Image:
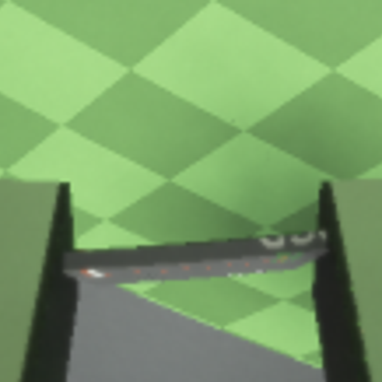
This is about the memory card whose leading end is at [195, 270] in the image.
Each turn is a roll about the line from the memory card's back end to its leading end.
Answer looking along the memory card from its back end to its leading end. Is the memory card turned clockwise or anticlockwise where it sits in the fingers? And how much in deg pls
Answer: 5° anticlockwise
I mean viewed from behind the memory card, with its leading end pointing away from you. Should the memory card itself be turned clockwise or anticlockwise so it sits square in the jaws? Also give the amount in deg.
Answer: 5° clockwise
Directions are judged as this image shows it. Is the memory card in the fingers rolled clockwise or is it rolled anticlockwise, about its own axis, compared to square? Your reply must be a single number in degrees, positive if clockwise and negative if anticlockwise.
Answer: -5
